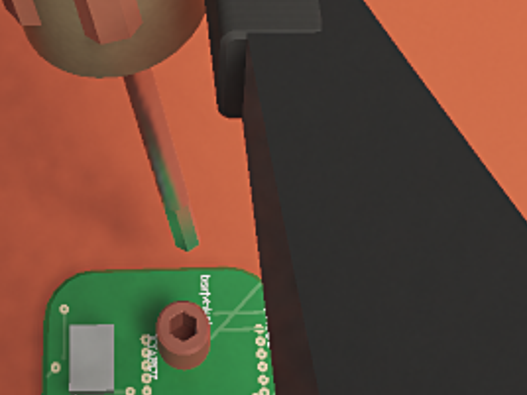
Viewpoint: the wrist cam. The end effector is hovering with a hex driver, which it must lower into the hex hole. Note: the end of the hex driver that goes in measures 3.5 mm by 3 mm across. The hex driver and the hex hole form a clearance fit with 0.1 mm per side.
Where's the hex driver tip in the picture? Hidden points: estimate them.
(187, 240)

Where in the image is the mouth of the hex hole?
(183, 326)

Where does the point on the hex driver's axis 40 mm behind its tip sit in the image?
(130, 50)

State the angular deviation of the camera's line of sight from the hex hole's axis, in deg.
22°

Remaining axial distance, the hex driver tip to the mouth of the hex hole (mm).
4.8 mm

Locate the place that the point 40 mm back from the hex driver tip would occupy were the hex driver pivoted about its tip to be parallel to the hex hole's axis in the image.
(185, 72)

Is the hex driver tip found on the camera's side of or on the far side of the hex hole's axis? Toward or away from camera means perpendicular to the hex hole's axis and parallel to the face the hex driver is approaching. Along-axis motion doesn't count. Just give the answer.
Far side

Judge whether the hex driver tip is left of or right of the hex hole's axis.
Right

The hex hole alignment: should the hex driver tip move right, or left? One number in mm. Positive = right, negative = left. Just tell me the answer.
-0.8

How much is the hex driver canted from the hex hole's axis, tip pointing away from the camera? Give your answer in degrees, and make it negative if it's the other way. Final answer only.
-4

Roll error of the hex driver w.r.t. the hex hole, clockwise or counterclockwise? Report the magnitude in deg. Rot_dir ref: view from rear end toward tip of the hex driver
0°

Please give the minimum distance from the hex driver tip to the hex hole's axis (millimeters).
8.8 mm
